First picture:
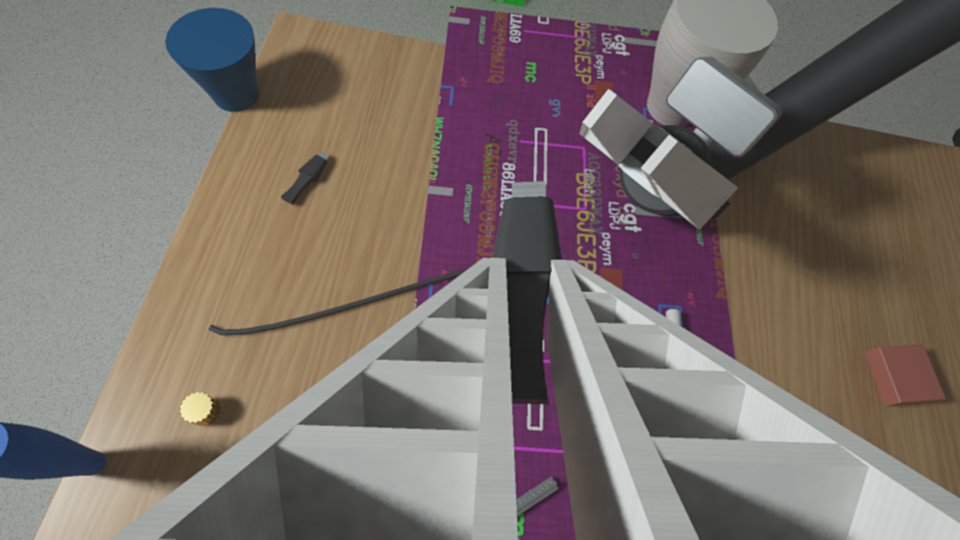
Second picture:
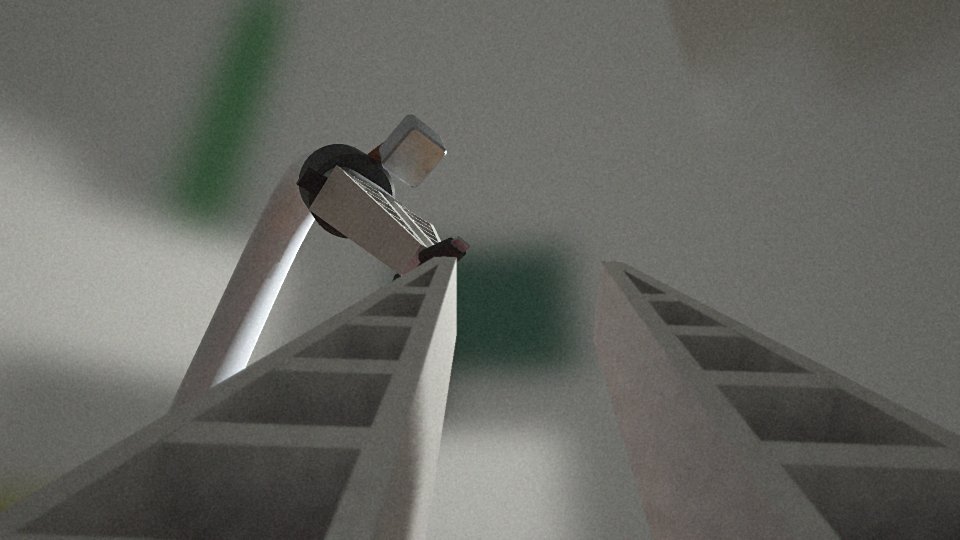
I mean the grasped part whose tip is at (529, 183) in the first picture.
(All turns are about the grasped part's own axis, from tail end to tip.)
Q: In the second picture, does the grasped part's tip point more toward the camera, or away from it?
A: toward
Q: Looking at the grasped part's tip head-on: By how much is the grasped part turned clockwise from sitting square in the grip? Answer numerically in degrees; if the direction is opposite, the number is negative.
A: 9
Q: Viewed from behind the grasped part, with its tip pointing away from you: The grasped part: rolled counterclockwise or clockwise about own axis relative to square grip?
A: counterclockwise
